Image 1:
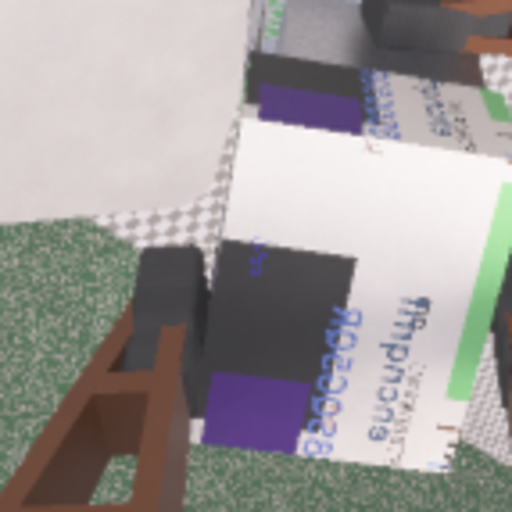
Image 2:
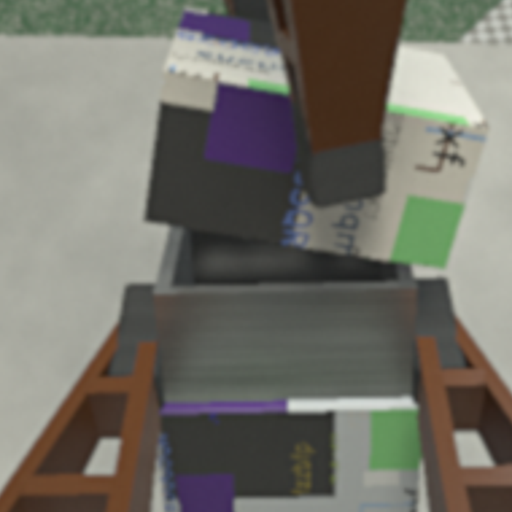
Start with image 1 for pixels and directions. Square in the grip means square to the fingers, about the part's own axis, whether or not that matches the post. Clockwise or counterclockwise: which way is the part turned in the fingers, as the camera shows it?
clockwise

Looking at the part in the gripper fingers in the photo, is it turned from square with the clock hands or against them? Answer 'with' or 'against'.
with

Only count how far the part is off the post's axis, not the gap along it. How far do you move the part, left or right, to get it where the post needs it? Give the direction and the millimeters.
1.7 mm right

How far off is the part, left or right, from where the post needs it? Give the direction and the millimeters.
1.7 mm left

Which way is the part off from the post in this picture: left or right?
left

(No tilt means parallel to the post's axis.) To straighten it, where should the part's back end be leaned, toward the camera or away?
It should be leaned away from the camera.

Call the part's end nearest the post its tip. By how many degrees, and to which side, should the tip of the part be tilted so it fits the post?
2° to the right

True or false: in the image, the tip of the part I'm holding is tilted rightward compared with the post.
False

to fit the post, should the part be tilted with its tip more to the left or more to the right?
right

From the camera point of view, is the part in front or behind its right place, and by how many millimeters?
In front, 2.1 mm
